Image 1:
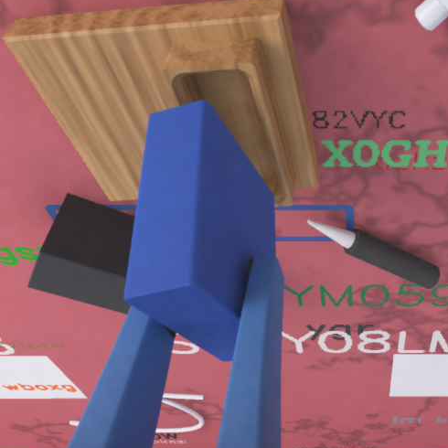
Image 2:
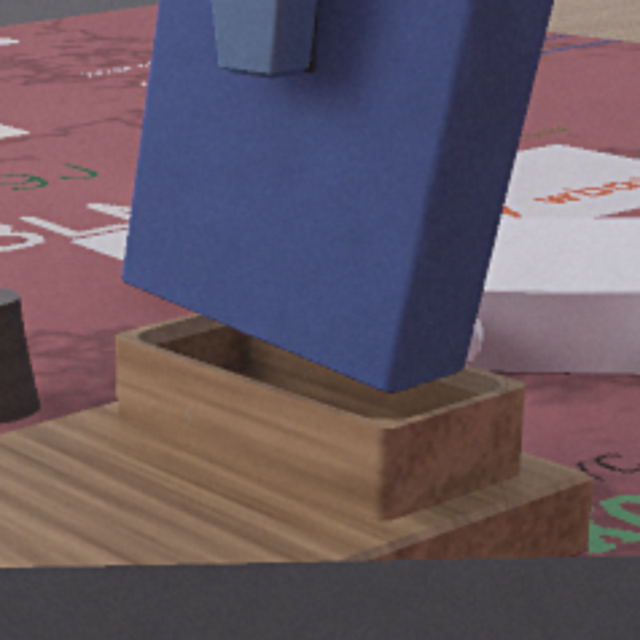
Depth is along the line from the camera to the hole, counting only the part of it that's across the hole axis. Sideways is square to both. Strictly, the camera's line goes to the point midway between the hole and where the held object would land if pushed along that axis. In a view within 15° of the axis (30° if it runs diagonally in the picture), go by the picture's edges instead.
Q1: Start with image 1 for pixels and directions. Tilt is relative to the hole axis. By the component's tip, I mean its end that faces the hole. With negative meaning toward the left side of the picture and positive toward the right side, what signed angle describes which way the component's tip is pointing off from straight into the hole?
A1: -8°
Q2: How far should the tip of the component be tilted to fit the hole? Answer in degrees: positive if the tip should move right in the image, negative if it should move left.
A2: +8°
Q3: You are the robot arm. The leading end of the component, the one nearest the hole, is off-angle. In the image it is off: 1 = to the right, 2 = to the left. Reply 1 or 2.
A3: 2
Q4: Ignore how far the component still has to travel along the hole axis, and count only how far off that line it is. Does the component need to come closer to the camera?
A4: Yes.
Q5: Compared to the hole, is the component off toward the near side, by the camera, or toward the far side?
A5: Toward the far side, 2 mm.
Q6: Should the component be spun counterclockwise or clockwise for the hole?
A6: Clockwise
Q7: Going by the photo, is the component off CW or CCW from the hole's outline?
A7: It's off 9° CCW.
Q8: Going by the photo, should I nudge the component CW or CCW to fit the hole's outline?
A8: Nudge it 9° CW.
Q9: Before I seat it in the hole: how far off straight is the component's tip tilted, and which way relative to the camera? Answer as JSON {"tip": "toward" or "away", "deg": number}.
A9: {"tip": "toward", "deg": 5}
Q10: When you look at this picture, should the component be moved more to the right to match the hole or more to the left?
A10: right
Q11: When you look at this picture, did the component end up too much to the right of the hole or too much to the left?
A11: left
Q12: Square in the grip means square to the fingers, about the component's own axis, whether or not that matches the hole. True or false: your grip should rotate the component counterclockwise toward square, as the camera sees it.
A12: False
